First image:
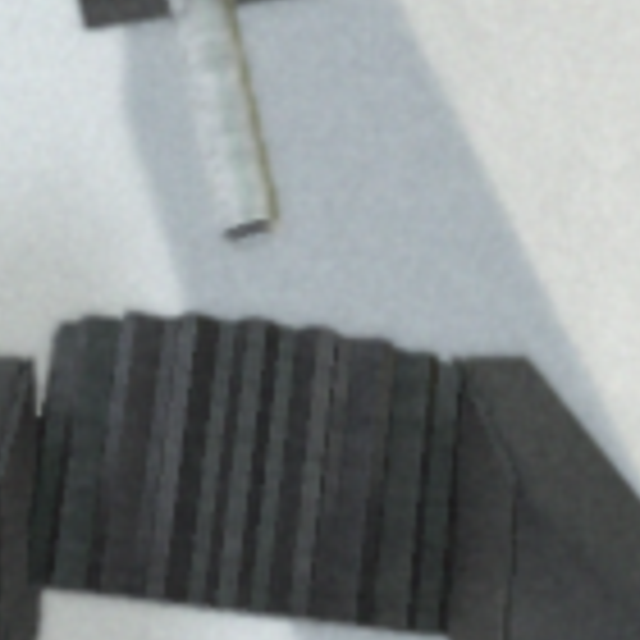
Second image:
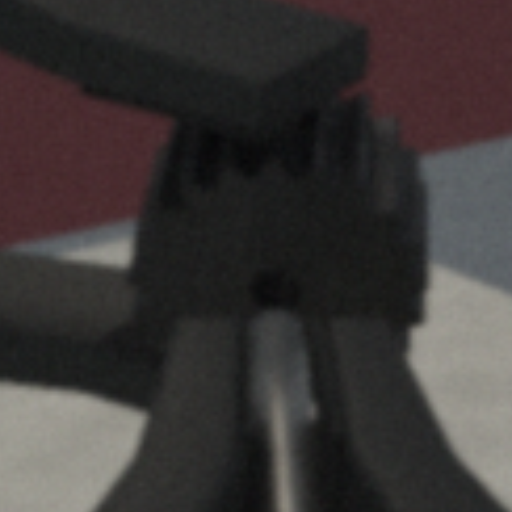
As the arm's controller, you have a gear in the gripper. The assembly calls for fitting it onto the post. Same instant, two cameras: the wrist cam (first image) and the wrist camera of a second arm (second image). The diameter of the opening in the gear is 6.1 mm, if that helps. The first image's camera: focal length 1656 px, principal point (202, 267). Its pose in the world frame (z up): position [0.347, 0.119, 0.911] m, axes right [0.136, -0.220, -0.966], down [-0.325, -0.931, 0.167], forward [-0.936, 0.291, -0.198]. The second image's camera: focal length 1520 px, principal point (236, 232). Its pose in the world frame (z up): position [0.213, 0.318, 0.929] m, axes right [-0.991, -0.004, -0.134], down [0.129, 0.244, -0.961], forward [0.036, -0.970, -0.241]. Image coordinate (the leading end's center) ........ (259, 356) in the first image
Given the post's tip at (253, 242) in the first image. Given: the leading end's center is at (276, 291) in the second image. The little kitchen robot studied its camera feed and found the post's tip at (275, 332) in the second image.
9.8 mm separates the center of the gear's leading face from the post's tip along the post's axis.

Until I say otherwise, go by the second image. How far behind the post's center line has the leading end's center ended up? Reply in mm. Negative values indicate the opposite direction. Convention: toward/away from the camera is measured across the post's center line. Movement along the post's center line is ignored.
-1.4

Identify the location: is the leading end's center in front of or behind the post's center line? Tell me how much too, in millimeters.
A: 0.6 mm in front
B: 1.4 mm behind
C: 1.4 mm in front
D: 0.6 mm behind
C

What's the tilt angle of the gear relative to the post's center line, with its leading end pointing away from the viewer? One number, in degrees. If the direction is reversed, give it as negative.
+17

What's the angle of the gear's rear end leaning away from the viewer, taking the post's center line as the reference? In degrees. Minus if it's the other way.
-17

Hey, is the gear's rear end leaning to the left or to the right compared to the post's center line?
Right

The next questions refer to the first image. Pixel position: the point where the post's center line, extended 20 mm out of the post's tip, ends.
(302, 471)

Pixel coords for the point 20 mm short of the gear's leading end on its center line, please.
(231, 598)

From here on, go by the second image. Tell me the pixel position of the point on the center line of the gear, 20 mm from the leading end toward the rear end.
(287, 198)

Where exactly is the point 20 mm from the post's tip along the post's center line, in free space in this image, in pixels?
(271, 277)

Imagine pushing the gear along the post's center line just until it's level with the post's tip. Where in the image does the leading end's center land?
(279, 319)

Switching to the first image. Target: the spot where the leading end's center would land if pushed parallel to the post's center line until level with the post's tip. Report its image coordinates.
(236, 246)
